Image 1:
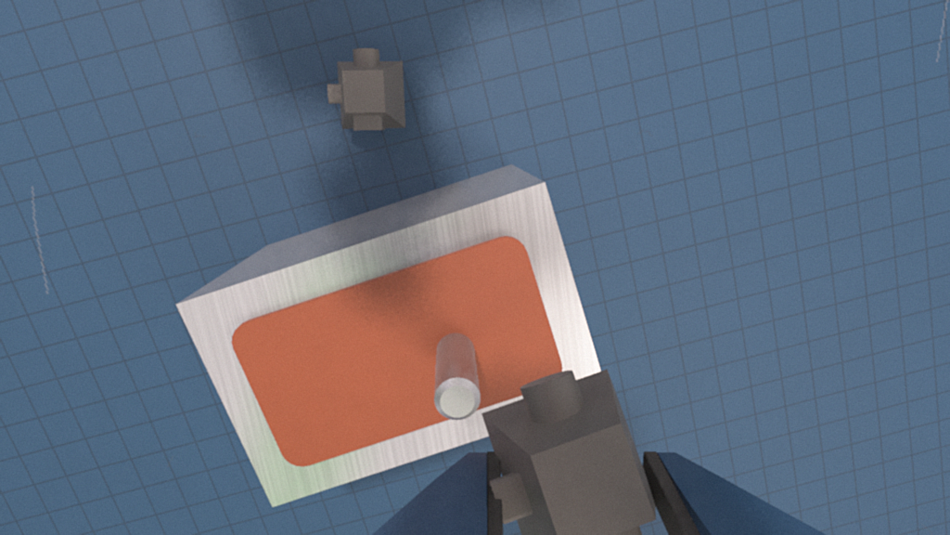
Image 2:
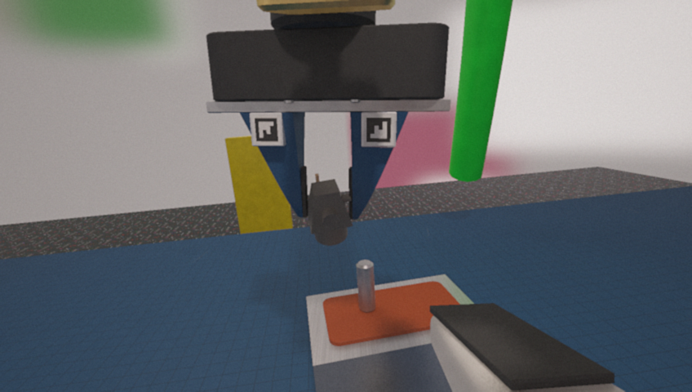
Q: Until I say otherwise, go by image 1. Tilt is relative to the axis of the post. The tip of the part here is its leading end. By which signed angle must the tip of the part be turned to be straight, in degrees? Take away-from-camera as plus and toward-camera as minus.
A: -21°
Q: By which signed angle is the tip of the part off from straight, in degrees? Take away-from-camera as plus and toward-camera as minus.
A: +21°
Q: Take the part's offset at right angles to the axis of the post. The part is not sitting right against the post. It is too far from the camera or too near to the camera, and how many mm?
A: Too far from the camera, by 3.6 mm.
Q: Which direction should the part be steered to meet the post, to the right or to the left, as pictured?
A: It should be steered to the left.
